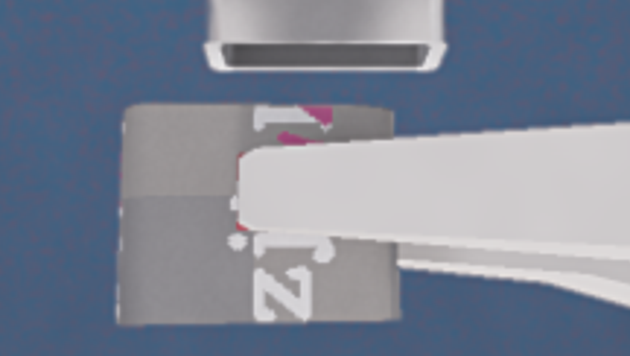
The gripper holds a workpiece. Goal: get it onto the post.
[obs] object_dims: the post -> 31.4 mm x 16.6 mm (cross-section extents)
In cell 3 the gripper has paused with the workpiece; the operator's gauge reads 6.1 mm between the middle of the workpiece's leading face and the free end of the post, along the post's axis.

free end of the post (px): [324, 56]
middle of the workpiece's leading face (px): [255, 116]
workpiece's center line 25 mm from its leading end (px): [255, 300]
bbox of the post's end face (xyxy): [203, 41, 448, 70]
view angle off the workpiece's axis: 81 deg
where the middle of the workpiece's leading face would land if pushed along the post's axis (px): [255, 74]
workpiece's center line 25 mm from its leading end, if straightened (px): [252, 300]

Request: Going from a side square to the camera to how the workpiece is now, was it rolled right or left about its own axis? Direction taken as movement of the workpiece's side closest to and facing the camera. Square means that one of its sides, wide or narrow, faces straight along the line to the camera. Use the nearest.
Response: right

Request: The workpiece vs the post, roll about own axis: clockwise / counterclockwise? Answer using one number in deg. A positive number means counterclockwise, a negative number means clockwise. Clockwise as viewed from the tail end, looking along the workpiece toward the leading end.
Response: -10

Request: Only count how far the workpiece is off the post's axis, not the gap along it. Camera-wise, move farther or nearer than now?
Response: Nearer

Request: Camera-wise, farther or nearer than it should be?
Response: Farther
